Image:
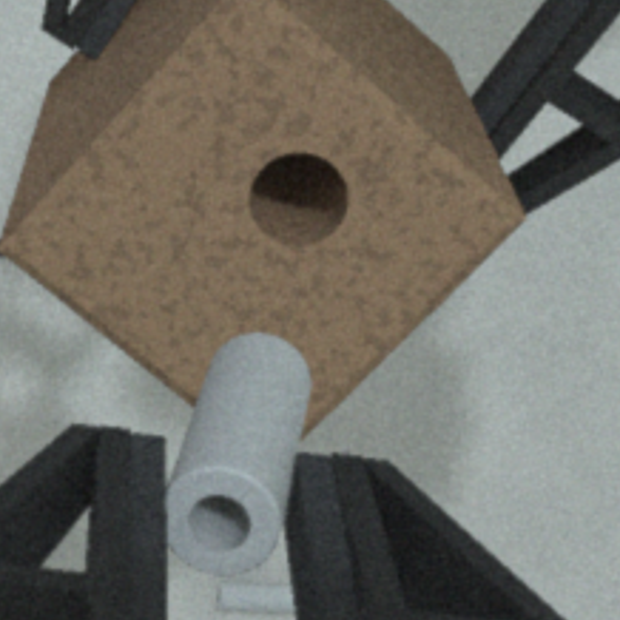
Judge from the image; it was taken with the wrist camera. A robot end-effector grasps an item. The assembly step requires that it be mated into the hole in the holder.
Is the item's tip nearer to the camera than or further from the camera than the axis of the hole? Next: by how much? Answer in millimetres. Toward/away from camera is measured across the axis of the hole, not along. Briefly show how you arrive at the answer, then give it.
Tip at (258, 381), hole at (298, 199)
Gap along the axis ≈ 14.6 mm
Pushed straight in, it lands at (254, 301)
Its miss has a component of 97.6 px further from the camera
Scale that way ≈ 12.45 px/mm
Offset = 97.6 / 12.45 = 7.8 mm
Answer: 7.8 mm further
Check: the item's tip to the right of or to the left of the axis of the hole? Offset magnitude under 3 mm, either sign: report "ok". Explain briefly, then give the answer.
Tip at (258, 381), hole at (298, 199)
Gap along the axis ≈ 14.6 mm
Pushed straight in, it lands at (254, 301)
Its miss has a component of 53.2 px to the left
Scale that way ≈ 13.34 px/mm
Offset = 53.2 / 13.34 = 4.0 mm
Answer: Left
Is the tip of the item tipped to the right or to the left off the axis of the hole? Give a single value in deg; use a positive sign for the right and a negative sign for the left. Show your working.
Tip at (258, 381)
20 mm back along its center line: (221, 514)
If it were straight, that would be at (266, 523)
The difference has a component of 43.9 px to the left
At about 17.08 px/mm, that's 43.9 / 17.08 = 2.6 mm
Its back end leans asin(2.6 / 20) = 7° that way, so its tip points to the right
Answer: 7
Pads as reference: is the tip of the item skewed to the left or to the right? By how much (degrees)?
9° right
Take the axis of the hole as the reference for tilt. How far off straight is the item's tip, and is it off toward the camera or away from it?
2°, away from the camera
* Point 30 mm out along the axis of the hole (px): (320, 363)
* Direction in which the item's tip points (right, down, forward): [0.18, -0.32, 0.93]
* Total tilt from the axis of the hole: 8°
